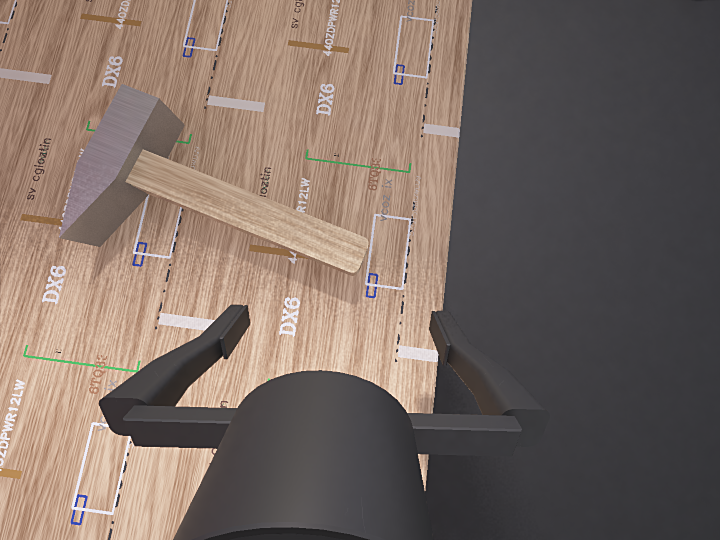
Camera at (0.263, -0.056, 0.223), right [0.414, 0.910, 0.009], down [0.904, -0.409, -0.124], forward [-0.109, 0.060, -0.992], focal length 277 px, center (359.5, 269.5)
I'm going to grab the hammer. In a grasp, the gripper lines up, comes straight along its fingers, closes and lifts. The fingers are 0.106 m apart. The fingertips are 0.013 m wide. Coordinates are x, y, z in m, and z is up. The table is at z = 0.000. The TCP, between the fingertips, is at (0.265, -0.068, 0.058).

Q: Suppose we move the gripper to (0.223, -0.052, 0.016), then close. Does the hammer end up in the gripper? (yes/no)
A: no

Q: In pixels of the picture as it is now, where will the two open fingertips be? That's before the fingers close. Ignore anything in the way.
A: (270, 252) and (410, 257)

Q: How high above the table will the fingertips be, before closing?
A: 0.016 m

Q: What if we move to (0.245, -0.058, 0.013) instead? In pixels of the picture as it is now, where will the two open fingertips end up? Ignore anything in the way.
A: (275, 281) and (414, 286)

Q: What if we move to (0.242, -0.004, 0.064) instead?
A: (332, 233) and (513, 238)

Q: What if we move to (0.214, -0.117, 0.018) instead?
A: (183, 276) and (326, 280)

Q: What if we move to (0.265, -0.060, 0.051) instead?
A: (266, 308) and (438, 313)
